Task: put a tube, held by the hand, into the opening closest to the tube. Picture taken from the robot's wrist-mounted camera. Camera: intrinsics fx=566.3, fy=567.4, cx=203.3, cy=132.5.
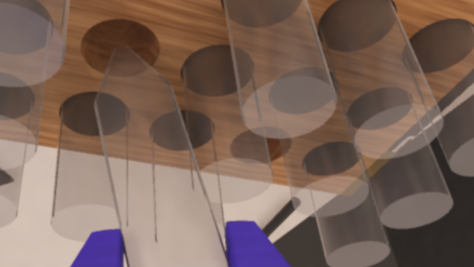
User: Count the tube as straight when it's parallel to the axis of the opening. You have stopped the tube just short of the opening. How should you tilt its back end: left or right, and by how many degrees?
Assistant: Left, 10°
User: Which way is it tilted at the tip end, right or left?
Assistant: left
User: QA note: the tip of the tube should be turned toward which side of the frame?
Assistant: Right
